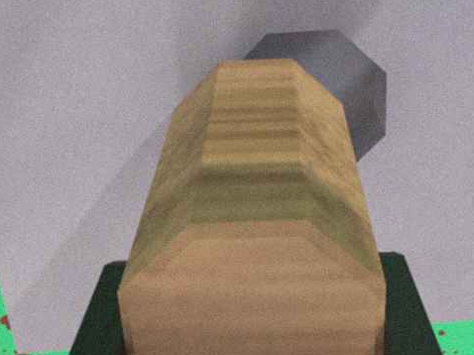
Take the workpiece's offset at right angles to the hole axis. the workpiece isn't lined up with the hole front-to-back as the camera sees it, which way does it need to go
forward, toward the camera
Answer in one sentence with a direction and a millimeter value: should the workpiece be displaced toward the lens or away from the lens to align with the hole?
It should be displaced 0.9 mm toward the lens.
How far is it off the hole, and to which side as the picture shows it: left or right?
8.8 mm to the left
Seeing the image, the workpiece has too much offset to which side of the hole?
The left
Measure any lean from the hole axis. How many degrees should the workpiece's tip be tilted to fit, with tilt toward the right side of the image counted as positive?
-2°
